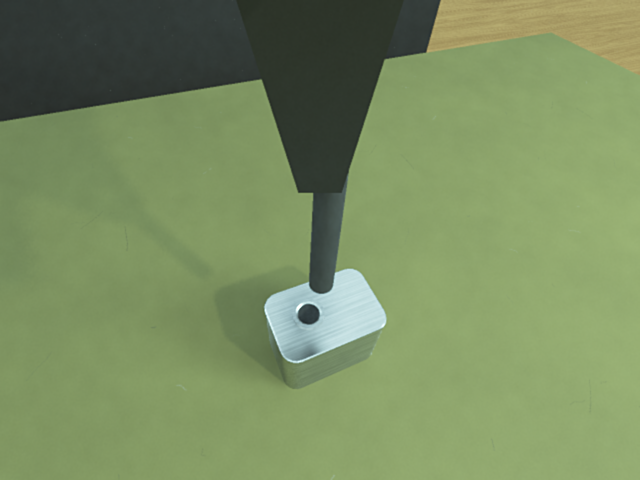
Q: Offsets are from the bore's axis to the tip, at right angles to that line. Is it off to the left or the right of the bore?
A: right
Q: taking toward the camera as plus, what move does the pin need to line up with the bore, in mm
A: -4 mm
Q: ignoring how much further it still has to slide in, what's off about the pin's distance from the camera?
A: it's too close
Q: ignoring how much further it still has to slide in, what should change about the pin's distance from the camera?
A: make it farther
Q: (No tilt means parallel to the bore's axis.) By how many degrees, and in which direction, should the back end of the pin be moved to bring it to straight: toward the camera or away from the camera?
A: 4°, toward the camera
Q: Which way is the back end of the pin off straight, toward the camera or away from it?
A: Away from the camera, by 4°.
